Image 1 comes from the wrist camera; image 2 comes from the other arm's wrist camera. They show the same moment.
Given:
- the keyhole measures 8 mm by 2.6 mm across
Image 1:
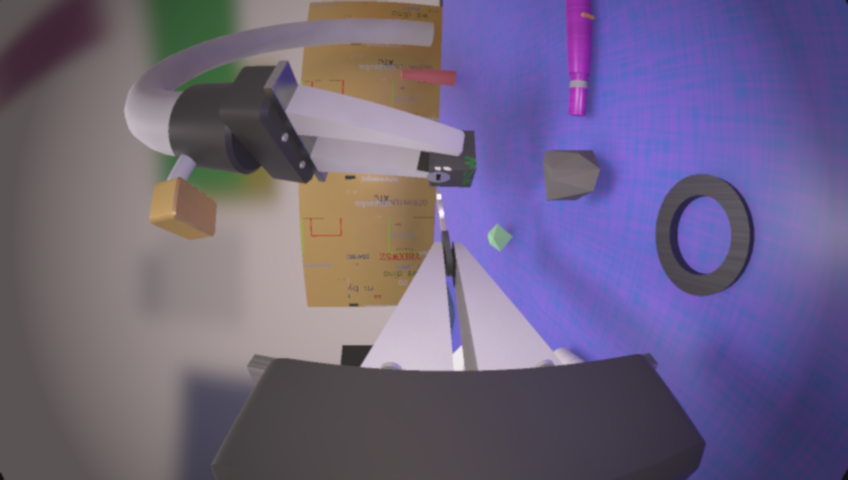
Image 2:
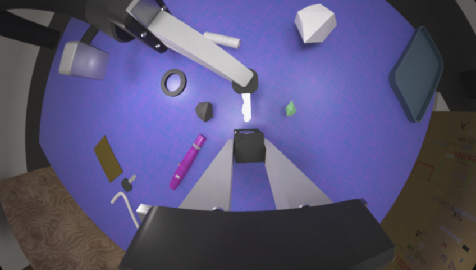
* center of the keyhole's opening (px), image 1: (438, 177)
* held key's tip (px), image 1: (438, 191)
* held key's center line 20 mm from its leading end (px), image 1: (442, 225)
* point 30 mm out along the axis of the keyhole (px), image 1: (437, 228)
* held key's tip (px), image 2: (246, 121)
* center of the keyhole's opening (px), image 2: (246, 132)
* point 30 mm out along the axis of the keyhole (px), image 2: (246, 96)
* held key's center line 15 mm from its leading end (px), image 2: (245, 104)
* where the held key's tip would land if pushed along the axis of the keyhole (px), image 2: (246, 132)
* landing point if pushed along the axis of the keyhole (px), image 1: (438, 177)

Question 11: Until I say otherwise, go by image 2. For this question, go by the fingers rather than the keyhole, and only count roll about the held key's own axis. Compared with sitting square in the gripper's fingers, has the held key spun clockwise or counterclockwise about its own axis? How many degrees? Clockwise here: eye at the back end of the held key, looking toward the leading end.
0°

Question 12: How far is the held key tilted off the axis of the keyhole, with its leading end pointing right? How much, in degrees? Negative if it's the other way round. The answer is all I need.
+2

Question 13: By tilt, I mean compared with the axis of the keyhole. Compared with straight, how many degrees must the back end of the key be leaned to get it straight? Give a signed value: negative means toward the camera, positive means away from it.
-8°

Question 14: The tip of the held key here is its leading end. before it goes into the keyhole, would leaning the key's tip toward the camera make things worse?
yes

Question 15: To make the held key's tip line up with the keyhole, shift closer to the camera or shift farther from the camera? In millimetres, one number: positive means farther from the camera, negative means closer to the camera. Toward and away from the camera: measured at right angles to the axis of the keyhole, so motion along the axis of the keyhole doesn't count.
+0.1

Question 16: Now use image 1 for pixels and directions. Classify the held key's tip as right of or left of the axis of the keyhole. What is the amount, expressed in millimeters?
0.1 mm left
